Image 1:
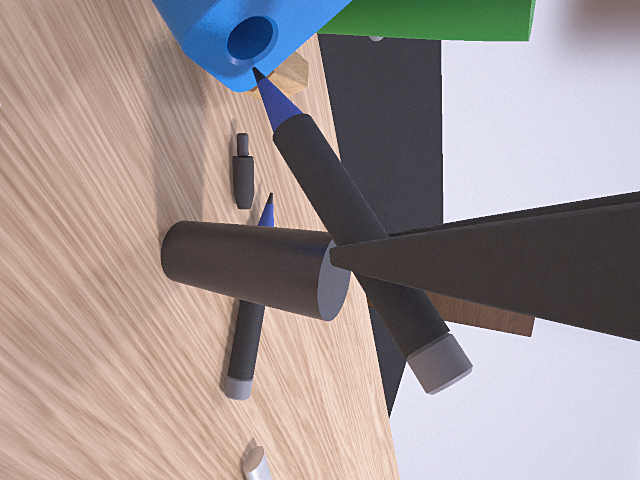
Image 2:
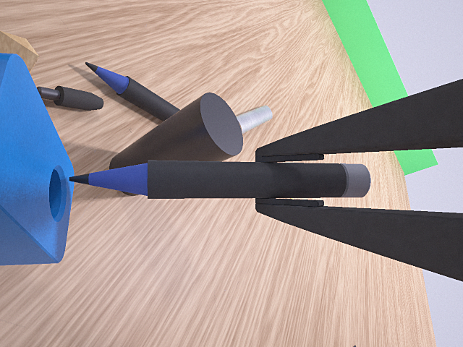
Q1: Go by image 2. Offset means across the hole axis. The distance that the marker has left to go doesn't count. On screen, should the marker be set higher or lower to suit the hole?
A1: lower
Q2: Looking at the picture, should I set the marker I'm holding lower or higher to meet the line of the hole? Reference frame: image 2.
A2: lower
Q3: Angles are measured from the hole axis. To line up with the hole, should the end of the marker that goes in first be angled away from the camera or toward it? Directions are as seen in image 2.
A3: away
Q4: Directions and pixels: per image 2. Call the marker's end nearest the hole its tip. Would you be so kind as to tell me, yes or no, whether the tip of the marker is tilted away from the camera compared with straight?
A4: No
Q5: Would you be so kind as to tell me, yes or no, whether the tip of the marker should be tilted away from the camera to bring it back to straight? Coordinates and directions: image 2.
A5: Yes
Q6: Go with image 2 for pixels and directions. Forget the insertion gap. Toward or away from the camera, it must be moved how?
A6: Toward the camera
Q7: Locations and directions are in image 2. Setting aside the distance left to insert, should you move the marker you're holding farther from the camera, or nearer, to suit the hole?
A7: Nearer
